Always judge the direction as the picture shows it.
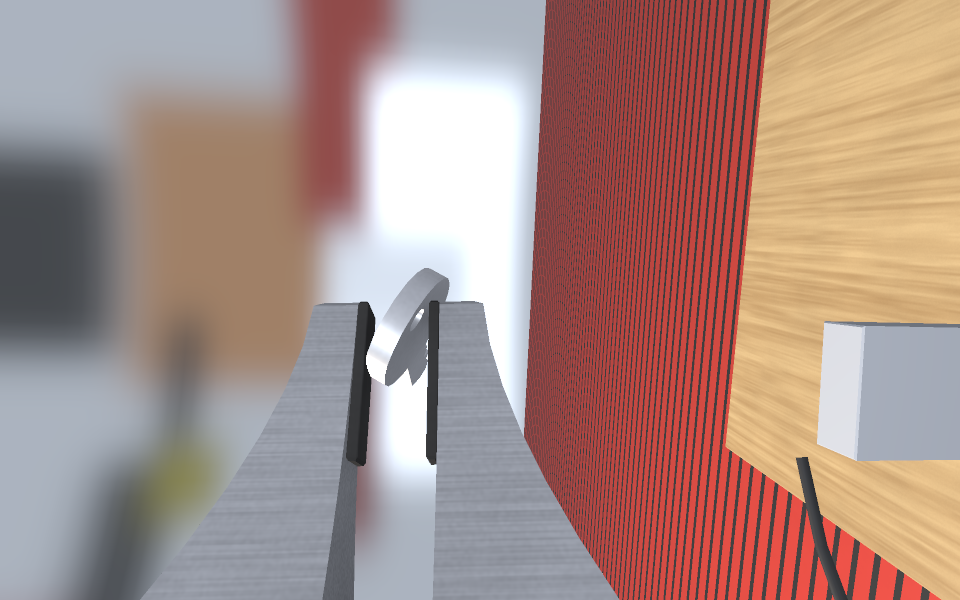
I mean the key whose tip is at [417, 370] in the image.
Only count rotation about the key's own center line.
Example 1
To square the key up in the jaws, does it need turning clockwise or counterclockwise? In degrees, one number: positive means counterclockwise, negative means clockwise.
30
